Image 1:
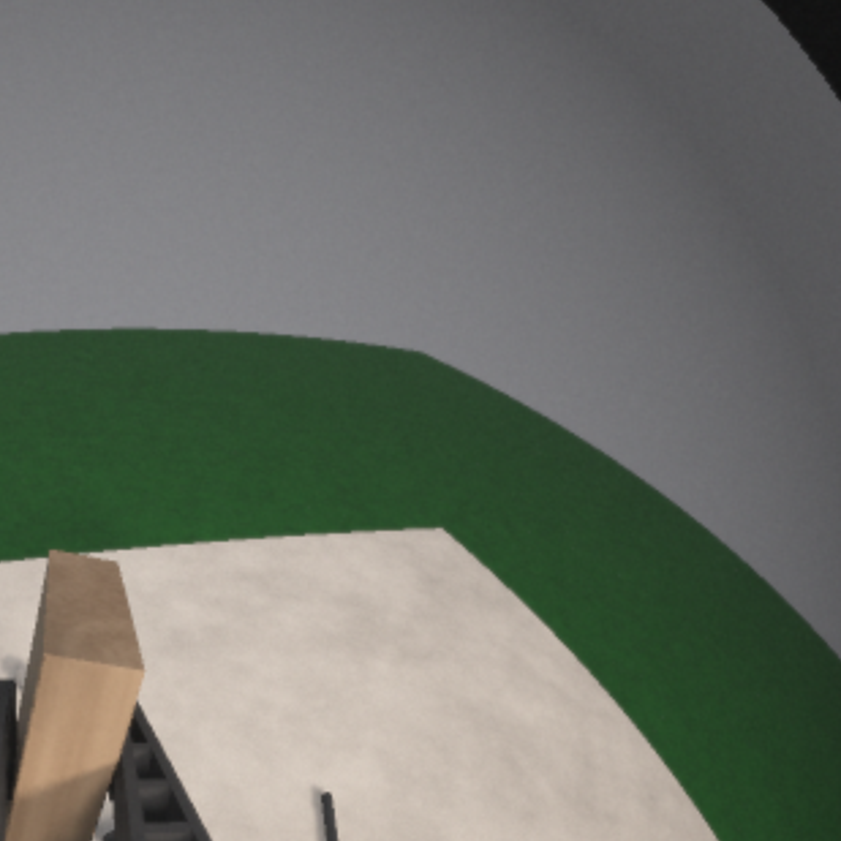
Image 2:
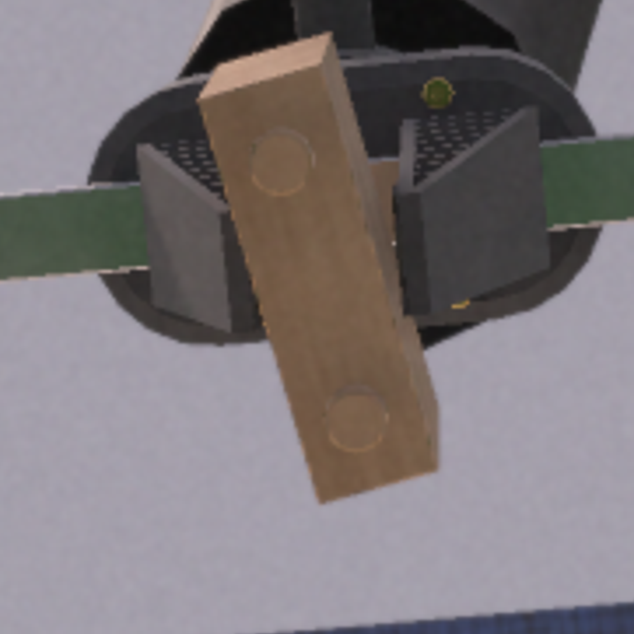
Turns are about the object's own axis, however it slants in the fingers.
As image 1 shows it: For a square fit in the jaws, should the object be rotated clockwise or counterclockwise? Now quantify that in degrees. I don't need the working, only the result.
counterclockwise, 11 degrees
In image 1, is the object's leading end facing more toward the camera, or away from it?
away
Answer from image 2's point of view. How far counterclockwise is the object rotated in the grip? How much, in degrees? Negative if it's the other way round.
11
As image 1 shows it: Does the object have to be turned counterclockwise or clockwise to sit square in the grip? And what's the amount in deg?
counterclockwise, 11 degrees
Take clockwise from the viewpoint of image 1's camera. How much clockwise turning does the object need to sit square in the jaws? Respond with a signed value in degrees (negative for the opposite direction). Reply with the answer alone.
-11
